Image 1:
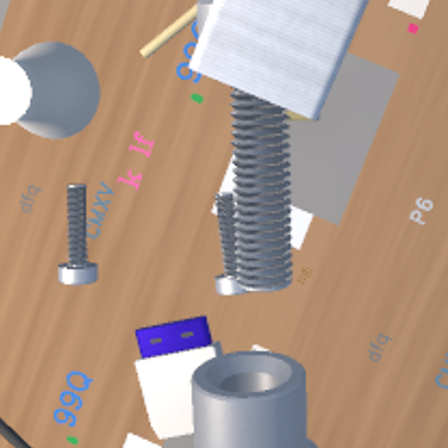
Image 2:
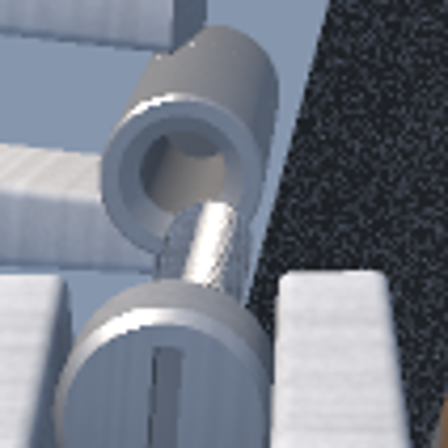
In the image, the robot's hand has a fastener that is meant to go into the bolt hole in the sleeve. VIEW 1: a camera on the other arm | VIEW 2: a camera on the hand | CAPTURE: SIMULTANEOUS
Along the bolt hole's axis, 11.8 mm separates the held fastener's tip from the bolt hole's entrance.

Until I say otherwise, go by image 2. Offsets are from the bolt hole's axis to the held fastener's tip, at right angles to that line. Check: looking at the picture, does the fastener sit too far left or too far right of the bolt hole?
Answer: Too far right

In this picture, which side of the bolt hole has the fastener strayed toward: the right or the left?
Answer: It has strayed toward the right.

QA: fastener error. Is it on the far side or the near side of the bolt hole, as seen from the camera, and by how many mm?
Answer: Far side, 1.3 mm

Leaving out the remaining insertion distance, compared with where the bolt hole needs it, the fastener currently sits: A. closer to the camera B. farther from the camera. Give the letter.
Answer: B

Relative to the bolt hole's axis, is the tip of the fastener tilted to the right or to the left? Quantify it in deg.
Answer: 0°
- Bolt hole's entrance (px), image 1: (248, 372)
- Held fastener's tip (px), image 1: (264, 282)
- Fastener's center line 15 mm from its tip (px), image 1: (261, 177)
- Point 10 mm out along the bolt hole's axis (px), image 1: (246, 305)
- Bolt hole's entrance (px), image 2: (181, 178)
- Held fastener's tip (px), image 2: (209, 243)
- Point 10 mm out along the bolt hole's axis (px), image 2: (170, 209)
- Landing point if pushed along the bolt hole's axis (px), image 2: (219, 204)
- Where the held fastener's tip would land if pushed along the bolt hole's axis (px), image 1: (266, 361)
